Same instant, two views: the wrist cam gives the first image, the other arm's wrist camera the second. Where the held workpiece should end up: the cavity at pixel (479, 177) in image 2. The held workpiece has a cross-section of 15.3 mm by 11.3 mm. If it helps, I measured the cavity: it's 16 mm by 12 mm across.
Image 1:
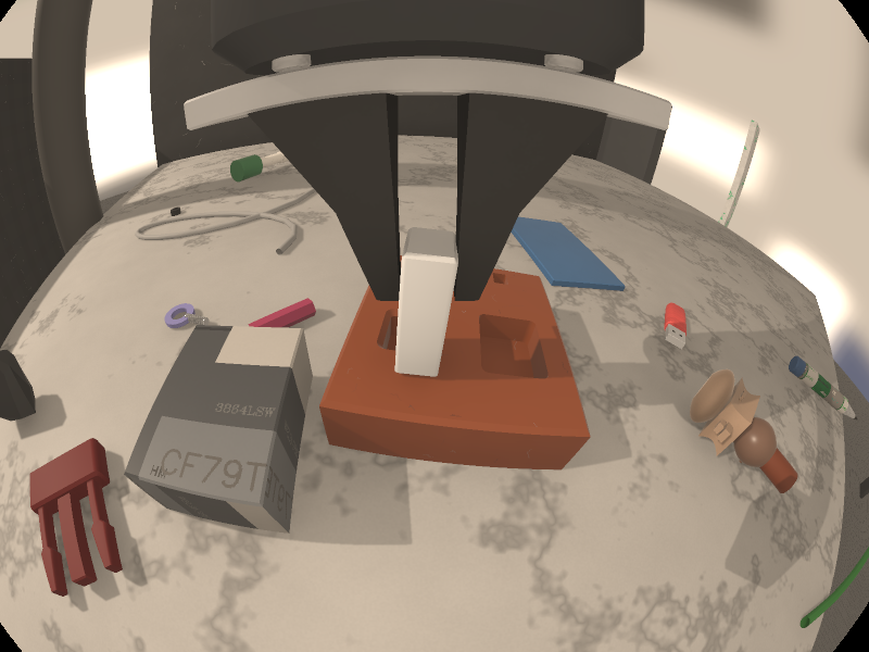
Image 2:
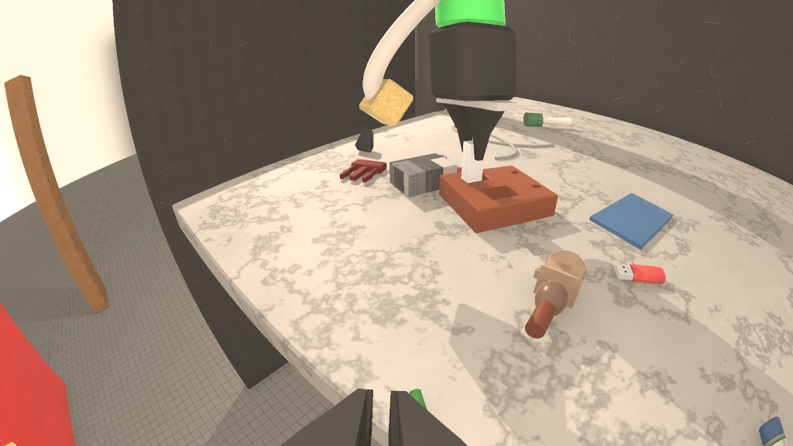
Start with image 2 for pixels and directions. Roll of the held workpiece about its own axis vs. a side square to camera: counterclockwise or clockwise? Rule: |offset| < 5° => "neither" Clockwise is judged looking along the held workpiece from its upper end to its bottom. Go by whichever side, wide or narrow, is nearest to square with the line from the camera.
Counterclockwise

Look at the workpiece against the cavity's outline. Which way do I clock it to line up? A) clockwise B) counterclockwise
A

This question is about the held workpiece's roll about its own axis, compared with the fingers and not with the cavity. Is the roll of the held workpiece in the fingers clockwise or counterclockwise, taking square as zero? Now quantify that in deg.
2° clockwise

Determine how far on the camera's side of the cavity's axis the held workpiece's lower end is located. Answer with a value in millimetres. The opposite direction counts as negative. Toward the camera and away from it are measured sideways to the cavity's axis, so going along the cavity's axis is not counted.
+10.0
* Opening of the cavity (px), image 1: (406, 329)
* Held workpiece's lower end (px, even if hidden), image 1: (417, 356)
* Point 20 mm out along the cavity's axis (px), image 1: (411, 273)
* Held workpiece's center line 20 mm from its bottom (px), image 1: (424, 297)
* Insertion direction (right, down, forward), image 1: [-0.10, 0.77, 0.63]
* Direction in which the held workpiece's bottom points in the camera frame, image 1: [-0.10, 0.77, 0.63]
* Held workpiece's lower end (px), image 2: (471, 180)
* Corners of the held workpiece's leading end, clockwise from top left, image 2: (462, 179), (475, 177), (480, 181), (467, 183)
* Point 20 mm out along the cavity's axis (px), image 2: (481, 156)
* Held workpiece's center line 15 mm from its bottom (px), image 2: (472, 164)
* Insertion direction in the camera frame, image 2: [0.02, 0.87, 0.50]
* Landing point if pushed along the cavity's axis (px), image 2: (471, 180)
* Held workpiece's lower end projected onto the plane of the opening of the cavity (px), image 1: (417, 357)
